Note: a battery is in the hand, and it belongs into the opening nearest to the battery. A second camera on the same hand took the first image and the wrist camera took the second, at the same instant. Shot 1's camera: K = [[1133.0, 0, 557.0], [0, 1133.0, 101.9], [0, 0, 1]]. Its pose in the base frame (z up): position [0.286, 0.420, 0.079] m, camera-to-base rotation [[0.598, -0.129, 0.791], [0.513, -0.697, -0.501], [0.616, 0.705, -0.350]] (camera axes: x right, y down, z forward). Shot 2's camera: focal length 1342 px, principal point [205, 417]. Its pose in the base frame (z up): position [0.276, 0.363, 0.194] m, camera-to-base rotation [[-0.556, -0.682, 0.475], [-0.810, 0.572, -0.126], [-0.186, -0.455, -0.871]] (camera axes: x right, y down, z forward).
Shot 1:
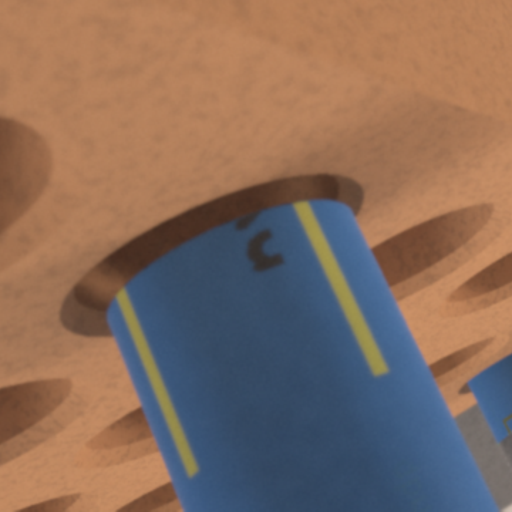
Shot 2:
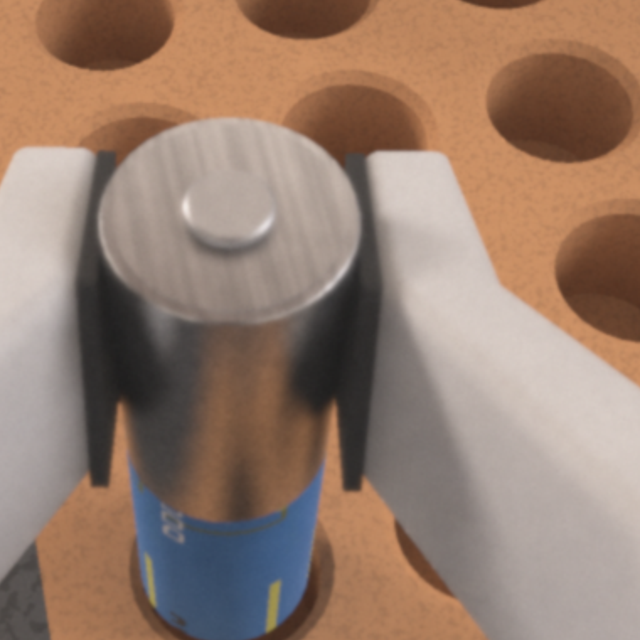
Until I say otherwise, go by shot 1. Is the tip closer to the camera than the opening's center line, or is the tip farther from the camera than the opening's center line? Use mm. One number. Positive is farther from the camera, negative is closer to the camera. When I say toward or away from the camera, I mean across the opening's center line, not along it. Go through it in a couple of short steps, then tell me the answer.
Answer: Shot 1: tip at [234, 264], opening at [220, 258]
Shot 2: tip at [224, 564], opening at [231, 565]
Let g be the gap along the axis, d the offset away from shot 1's camera, and s the offset to the right in shot 1
s ≈ 0.8 mm
In shot 1 it looks 0.9 mm out along the axis: 0.94 g + 0.33 d = 0.9
In shot 2 it looks 0.2 mm out along the axis: 0.4 g + 0.87 d + 0.3 s = 0.2
Solving: g = 1.2 mm, d = -0.6 mm
Answer: -0.6

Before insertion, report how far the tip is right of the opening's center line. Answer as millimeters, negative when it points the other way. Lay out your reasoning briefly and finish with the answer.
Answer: Tip at [234, 264], opening at [220, 258]
Gap along the axis ≈ 1.1 mm
Pushed straight in, it lands at [228, 252]
Its miss has a component of 9.7 px right
Scale that way ≈ 12.62 px/mm
Offset = 9.7 / 12.62 = 0.8 mm
Answer: 0.8
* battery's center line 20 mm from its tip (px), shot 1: [334, 488]
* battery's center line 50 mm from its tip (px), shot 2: [227, 348]
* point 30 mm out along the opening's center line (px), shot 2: [234, 453]
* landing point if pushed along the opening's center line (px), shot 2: [224, 567]
